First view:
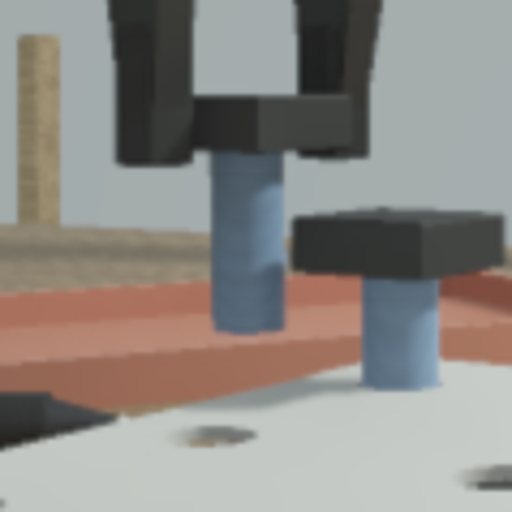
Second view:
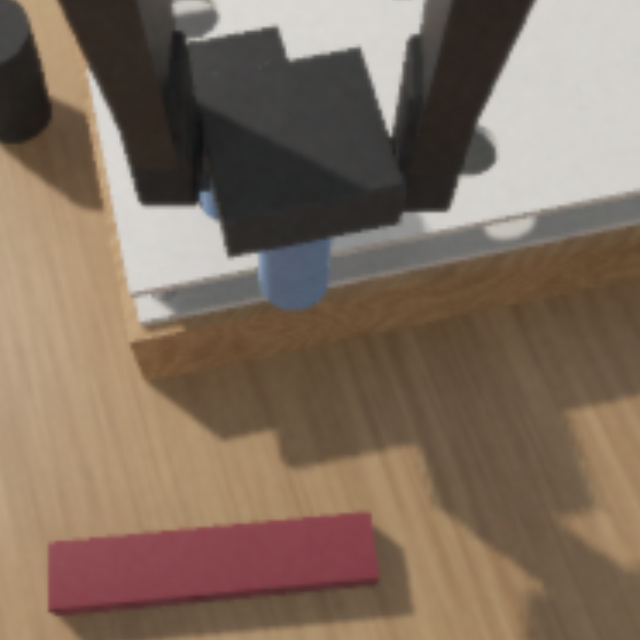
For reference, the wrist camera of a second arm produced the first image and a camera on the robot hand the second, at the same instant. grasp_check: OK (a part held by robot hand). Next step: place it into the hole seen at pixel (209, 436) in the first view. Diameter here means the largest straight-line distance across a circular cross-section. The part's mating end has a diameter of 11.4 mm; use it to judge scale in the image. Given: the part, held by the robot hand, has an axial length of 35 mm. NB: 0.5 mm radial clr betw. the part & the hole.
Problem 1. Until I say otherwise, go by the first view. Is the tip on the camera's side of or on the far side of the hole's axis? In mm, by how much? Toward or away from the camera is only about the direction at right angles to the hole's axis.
44 mm to the far side
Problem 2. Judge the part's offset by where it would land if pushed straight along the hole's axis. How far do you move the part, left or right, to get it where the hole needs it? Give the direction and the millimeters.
6 mm left
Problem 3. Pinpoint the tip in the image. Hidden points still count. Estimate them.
(249, 329)
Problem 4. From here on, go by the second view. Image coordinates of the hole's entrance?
(464, 148)
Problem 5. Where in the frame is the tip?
(293, 279)
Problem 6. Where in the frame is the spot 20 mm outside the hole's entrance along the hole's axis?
(489, 64)
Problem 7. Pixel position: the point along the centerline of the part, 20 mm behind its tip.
(294, 204)
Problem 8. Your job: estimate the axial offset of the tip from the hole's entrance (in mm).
7
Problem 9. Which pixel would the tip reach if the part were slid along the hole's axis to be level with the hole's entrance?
(293, 301)
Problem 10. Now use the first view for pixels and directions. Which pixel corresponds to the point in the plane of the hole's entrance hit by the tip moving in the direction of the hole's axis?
(250, 375)
